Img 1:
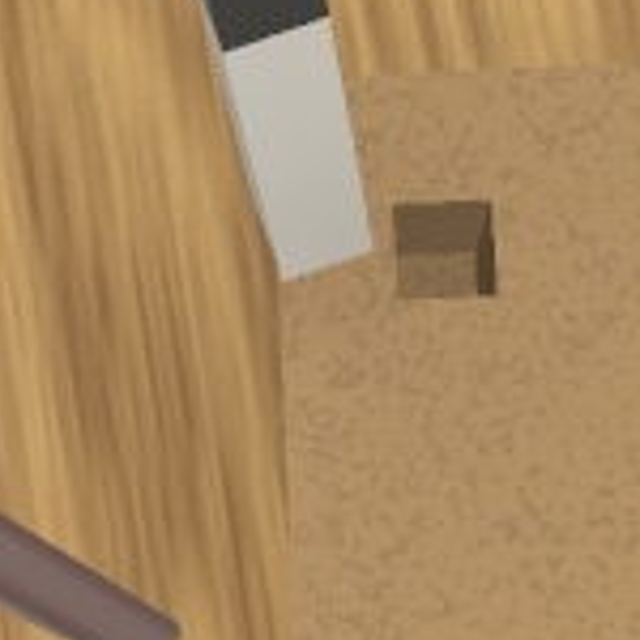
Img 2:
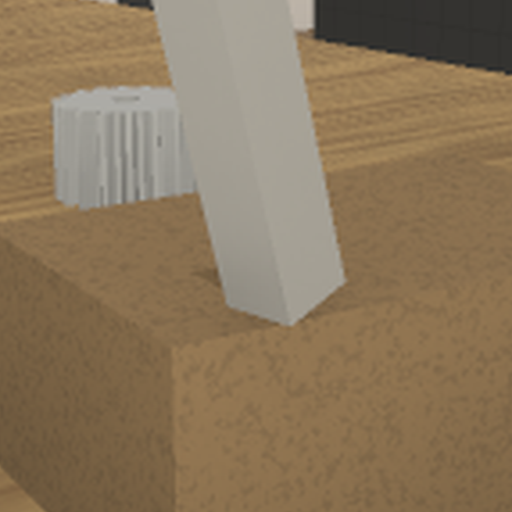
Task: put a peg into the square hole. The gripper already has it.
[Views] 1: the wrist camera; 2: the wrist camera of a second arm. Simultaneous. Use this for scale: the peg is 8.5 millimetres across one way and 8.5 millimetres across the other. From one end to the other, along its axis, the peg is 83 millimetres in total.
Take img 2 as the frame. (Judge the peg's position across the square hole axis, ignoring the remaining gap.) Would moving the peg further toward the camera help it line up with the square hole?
No

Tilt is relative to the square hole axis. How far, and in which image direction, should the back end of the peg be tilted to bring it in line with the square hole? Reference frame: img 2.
10.7° to the right

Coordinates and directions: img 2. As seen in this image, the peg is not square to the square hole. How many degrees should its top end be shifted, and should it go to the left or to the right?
10.7 degrees, to the right

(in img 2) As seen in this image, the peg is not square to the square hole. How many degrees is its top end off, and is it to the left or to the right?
10.7 degrees, to the left

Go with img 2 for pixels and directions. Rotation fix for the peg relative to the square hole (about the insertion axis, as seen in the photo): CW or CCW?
CW

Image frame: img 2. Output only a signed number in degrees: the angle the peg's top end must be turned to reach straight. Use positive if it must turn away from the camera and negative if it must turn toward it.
13.3

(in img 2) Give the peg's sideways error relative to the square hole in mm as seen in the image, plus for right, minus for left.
+4.0 mm

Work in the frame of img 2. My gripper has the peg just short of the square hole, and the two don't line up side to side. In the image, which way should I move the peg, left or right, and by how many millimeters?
Left, 4.0 mm
